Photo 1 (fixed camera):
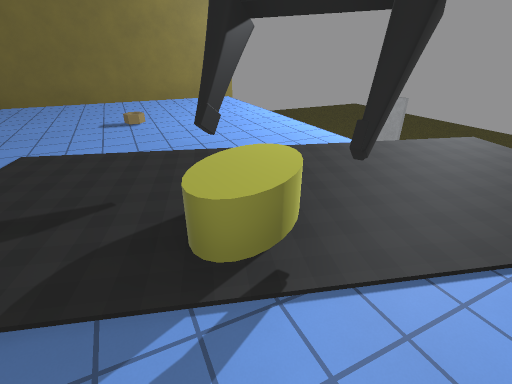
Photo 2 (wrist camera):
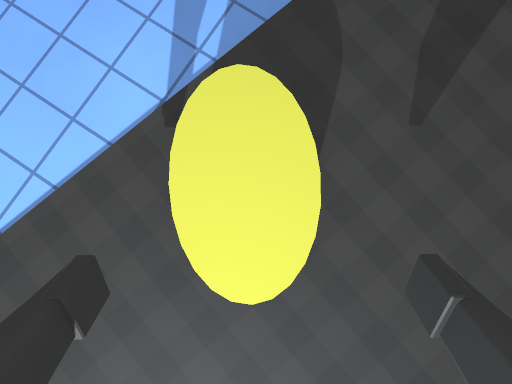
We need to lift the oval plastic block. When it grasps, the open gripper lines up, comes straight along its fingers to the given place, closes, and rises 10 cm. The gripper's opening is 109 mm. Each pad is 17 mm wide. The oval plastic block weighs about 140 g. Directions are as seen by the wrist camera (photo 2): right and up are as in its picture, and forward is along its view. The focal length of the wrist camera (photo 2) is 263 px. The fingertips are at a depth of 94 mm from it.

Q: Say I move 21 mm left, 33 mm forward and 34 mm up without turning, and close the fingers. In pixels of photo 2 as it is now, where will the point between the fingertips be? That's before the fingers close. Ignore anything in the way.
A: (212, 181)

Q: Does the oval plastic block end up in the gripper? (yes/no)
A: yes

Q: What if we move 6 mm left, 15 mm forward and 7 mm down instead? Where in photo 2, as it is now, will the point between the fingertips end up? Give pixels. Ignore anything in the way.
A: (242, 279)

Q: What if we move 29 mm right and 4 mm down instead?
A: (337, 285)
